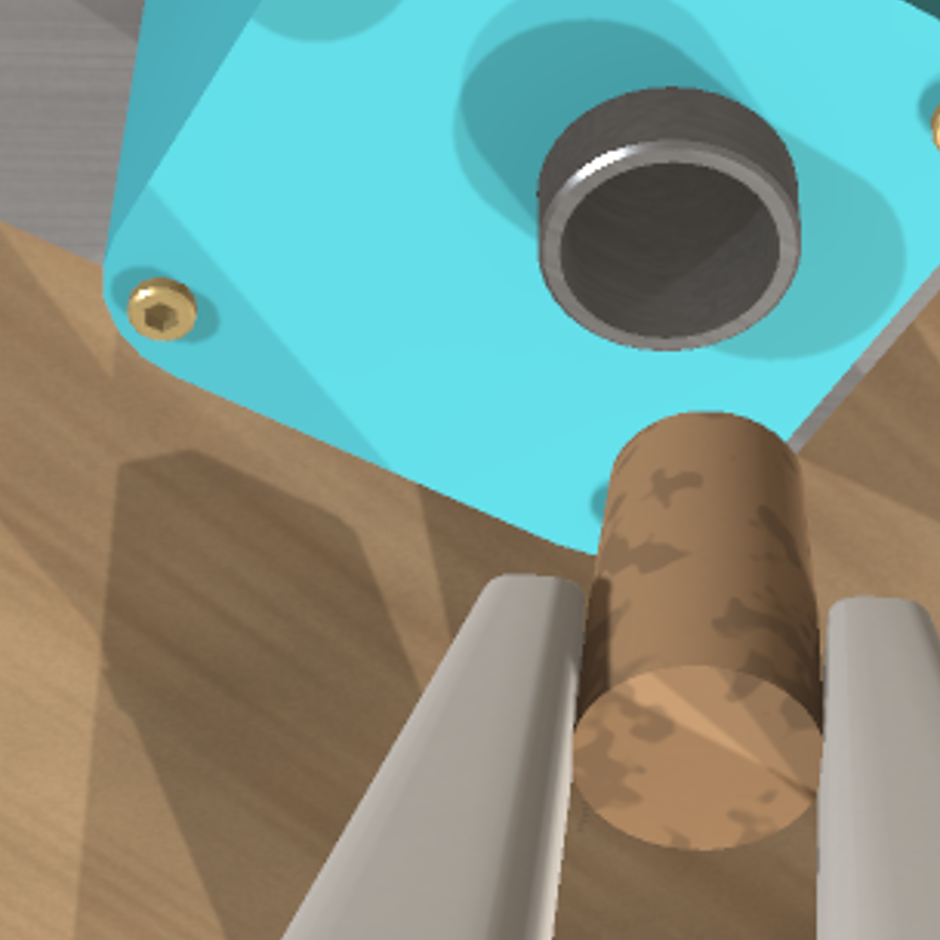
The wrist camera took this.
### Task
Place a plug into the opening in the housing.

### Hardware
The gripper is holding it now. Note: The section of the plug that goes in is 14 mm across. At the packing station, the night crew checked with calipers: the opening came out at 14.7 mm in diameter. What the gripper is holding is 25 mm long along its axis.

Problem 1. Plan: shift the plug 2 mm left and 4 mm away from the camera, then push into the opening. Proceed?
No. That move goes the wrong way. Swing the plug's back end 3.1° right and 2.9° away from the camera, pivoting on its tip. Shift the plug 2 mm left and 4 mm toward the camera. Then slide it straight in.
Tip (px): (706, 487)
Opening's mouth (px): (669, 252)
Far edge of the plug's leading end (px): (709, 561)
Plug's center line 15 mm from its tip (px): (701, 645)
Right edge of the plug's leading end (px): (804, 486)
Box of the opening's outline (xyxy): [560, 163, 779, 337]
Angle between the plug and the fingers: 7.4°
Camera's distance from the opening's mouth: 21.4 cm
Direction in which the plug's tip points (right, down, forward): [0.07, -0.68, 0.73]
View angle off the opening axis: 37.8°
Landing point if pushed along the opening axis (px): (697, 302)
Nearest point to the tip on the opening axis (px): (677, 437)
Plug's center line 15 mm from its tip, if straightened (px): (715, 654)
